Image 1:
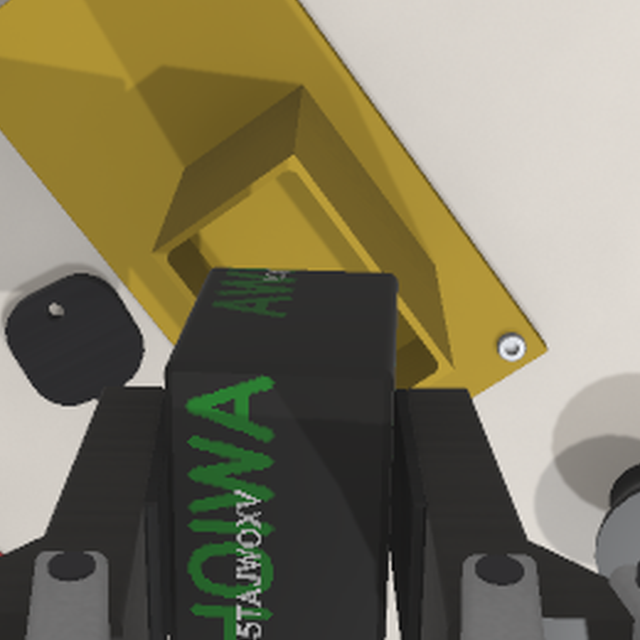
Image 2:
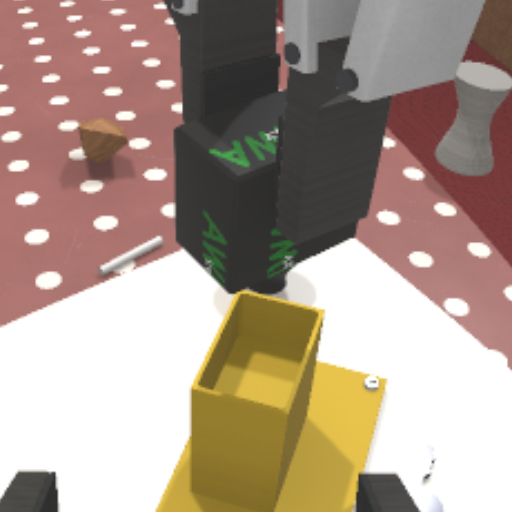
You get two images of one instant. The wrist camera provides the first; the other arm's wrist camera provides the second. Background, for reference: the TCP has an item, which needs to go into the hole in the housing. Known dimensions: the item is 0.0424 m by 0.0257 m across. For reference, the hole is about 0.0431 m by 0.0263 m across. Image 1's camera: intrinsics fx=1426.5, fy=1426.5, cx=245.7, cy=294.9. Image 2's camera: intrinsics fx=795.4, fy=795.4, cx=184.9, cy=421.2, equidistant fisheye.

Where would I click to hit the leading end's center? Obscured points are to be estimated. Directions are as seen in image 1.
(301, 412)
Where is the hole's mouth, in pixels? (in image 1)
(303, 312)
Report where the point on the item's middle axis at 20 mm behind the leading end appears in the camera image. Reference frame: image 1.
(288, 475)
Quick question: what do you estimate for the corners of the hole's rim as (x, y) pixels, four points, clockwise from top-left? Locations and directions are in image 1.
(162, 256), (291, 166), (442, 368), (315, 448)
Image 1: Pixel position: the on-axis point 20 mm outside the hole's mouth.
(300, 359)
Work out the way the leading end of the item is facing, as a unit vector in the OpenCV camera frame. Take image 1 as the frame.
[0.12, -0.32, 0.94]
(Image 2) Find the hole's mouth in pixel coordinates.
(261, 346)
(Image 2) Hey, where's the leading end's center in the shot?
(266, 239)
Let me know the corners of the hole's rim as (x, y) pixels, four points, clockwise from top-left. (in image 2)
(240, 292), (319, 311), (284, 409), (196, 385)
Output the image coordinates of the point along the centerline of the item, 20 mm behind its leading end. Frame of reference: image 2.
(272, 179)
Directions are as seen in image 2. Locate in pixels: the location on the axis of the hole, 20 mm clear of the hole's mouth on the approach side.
(265, 297)
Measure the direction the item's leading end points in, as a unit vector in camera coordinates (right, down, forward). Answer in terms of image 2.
[0.00, 0.58, 0.81]
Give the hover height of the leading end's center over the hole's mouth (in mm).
41.1 mm
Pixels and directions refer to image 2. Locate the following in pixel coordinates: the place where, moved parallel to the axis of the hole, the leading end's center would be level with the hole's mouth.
(257, 346)
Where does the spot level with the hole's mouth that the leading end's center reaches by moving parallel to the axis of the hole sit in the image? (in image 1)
(308, 307)
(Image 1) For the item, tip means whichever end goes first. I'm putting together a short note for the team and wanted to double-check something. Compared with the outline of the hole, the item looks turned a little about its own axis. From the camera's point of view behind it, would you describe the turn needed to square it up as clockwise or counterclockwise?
Counterclockwise
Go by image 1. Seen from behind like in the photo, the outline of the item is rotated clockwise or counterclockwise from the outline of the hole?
clockwise
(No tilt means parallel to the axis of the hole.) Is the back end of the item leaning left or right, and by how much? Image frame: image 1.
Left, 3°
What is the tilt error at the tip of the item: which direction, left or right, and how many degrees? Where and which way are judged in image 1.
Right, 3°
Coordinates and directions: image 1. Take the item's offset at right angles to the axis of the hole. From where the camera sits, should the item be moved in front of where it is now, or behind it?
behind
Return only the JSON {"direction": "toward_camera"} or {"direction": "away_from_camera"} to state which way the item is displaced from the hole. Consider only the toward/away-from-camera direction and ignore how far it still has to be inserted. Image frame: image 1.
{"direction": "toward_camera"}
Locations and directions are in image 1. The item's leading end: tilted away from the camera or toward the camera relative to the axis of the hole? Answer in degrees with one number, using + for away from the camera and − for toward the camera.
2
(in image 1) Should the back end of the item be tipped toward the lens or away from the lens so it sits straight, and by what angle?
Away from the lens, 2°
